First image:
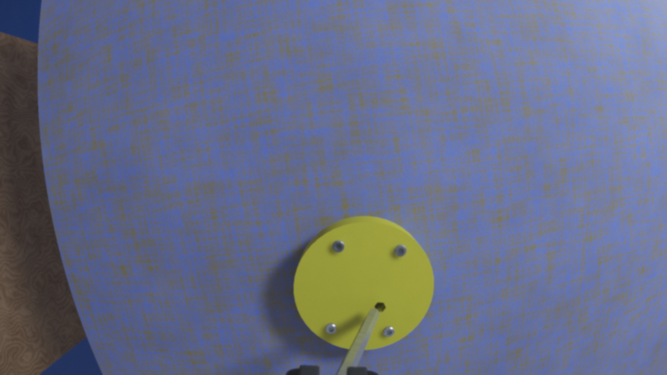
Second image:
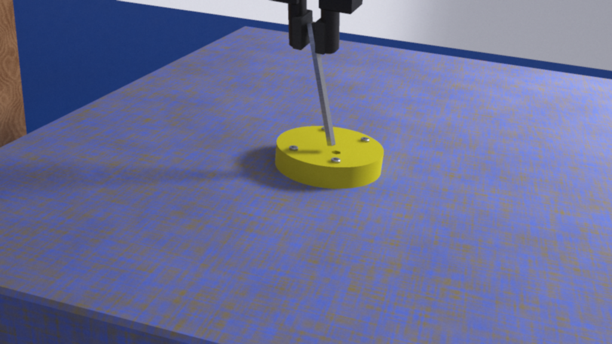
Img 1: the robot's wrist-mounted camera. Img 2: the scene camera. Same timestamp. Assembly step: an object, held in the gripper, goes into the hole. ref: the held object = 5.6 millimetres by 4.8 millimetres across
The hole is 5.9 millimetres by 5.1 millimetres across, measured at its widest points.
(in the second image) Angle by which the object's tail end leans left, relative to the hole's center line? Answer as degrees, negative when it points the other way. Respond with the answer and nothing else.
15

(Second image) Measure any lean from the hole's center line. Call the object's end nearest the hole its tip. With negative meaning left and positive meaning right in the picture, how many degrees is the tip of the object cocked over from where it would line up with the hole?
15°

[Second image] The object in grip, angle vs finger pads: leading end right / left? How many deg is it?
17° right

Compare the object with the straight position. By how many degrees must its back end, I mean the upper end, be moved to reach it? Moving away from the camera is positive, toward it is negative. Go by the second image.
-7°
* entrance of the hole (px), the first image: [379, 307]
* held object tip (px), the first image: [374, 312]
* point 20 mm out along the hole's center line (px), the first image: [385, 327]
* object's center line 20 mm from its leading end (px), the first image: [364, 333]
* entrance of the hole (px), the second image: [336, 152]
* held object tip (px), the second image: [331, 145]
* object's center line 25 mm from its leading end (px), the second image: [324, 103]
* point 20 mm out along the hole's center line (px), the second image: [339, 120]
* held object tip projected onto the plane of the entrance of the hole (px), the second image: [330, 151]
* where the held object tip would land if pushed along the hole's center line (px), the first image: [373, 308]
